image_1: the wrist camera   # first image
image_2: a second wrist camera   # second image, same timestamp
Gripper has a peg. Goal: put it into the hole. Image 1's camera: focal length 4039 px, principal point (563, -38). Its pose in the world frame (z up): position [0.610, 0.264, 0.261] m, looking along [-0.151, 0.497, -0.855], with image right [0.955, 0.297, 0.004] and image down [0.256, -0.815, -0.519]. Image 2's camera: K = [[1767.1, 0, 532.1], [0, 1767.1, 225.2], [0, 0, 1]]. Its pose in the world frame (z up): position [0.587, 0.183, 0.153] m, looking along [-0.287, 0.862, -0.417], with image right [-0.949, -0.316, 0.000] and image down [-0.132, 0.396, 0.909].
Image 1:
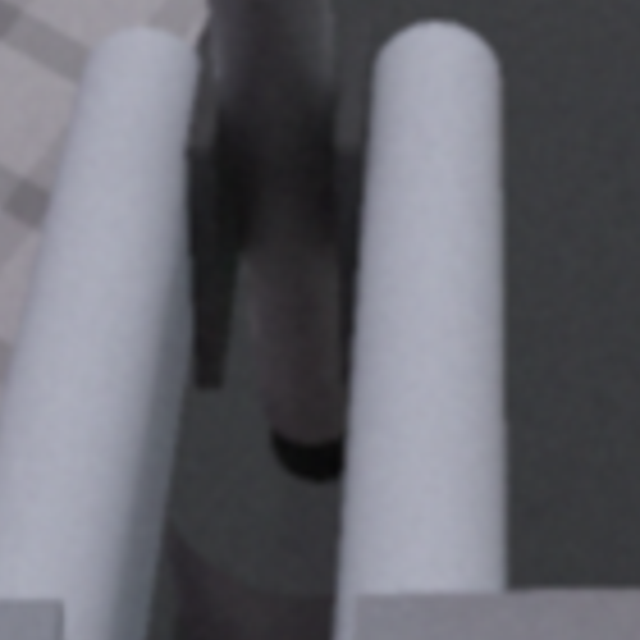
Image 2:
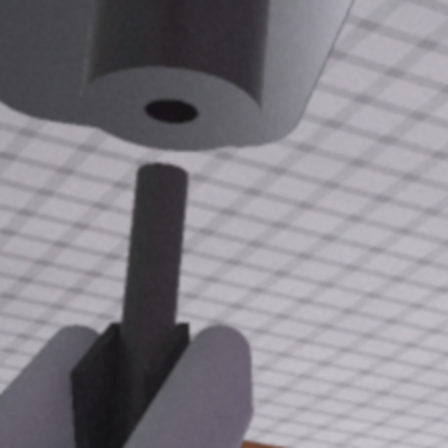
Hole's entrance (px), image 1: (321, 436)
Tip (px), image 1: (312, 396)
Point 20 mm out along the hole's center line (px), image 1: (302, 262)
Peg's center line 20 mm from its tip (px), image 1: (291, 212)
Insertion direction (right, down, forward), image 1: [0.00, 0.52, 0.85]
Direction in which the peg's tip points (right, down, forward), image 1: [0.00, 0.52, 0.85]
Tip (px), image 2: (163, 174)
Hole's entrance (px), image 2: (171, 111)
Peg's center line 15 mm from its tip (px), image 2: (149, 314)
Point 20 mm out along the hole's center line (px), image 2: (154, 293)
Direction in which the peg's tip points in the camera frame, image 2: [0.00, -0.91, 0.42]
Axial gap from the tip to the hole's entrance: 7.8 mm
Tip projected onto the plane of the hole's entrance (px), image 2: (169, 105)
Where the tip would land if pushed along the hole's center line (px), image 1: (320, 459)
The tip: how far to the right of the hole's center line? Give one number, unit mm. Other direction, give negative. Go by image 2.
-0.2
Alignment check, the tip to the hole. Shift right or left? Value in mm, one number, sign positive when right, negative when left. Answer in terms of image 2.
+0.2
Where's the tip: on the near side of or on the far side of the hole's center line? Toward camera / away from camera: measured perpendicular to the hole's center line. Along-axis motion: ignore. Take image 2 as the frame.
Near side
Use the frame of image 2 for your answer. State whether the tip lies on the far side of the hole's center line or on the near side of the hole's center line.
Near side
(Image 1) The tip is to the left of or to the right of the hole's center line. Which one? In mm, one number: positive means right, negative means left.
-0.2
